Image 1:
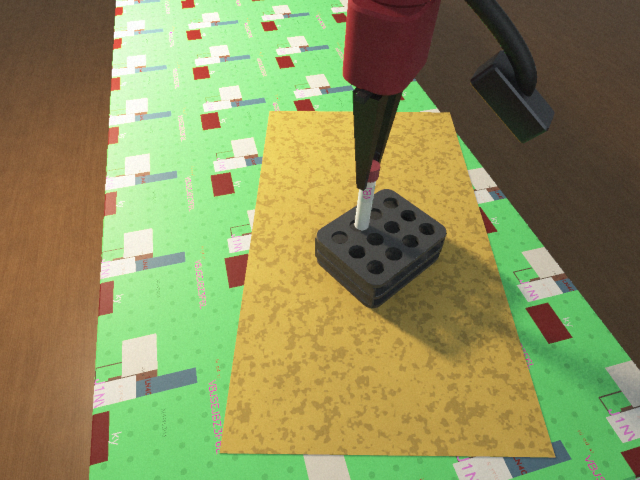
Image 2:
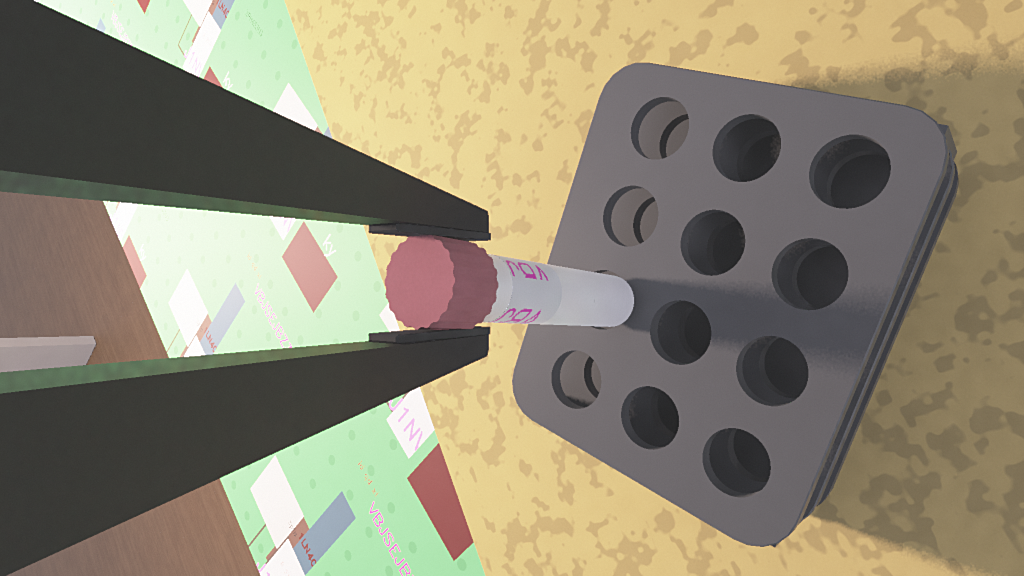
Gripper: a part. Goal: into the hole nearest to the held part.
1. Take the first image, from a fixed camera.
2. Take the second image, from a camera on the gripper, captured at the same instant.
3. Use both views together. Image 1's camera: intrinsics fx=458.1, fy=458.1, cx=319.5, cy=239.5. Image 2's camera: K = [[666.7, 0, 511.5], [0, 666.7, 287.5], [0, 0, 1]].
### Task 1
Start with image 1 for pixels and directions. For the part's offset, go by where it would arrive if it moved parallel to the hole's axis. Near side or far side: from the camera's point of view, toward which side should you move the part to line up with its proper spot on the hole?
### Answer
Far side

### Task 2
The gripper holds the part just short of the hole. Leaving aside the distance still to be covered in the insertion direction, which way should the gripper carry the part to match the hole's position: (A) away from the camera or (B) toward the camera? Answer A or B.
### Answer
A

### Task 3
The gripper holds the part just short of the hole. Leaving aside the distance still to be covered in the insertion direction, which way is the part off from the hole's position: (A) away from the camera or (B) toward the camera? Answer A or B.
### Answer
B

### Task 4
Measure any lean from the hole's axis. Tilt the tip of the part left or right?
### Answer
Right

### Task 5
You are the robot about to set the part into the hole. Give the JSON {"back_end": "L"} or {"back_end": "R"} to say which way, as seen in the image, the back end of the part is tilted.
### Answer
{"back_end": "R"}

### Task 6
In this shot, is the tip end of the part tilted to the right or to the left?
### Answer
It's tilted to the left.

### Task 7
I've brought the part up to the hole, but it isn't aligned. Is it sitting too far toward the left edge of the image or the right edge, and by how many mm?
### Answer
The right edge, 4.4 mm

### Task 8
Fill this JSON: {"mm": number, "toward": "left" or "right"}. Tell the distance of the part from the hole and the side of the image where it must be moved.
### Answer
{"mm": 4.4, "toward": "left"}
